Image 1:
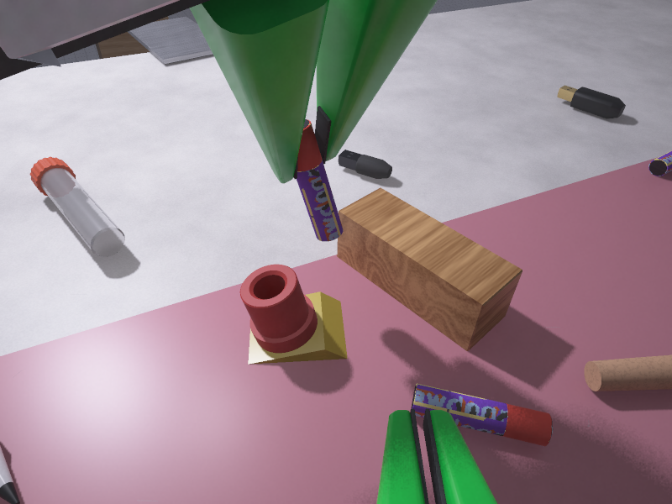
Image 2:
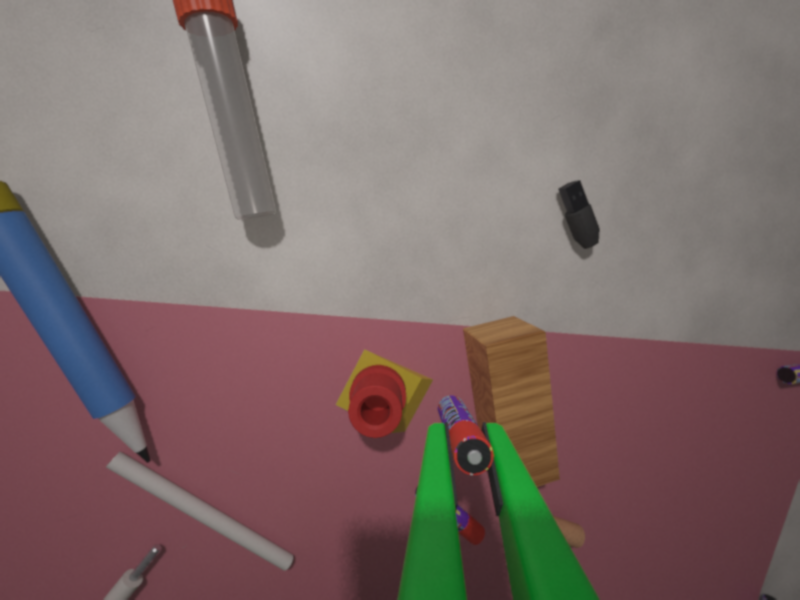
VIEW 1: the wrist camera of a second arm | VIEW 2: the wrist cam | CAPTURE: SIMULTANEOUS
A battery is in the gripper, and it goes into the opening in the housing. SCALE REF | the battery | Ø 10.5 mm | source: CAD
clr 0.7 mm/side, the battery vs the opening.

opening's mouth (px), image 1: (268, 284)
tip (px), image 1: (329, 233)
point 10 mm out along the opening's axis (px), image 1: (259, 265)
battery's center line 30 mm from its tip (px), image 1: (307, 163)
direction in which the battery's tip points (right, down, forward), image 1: [0.25, 0.77, 0.59]
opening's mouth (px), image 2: (375, 412)
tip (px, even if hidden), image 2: (451, 408)
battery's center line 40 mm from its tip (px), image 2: (471, 450)
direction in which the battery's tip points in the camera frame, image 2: [0.00, 0.00, 1.00]
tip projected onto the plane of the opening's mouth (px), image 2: (449, 405)
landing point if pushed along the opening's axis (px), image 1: (332, 241)

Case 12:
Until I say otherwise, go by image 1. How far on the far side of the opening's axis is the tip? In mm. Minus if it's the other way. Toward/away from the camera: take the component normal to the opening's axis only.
11.1

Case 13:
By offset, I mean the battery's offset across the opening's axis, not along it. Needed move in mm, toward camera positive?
11.1 mm

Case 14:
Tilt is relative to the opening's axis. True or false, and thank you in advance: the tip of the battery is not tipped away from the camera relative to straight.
True

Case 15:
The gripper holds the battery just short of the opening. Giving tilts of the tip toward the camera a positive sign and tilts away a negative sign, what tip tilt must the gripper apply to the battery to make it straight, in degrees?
-5°

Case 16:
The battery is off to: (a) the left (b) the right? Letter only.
b

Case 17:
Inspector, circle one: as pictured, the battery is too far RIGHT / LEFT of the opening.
Right

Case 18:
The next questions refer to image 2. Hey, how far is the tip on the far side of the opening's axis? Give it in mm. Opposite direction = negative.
-0.4
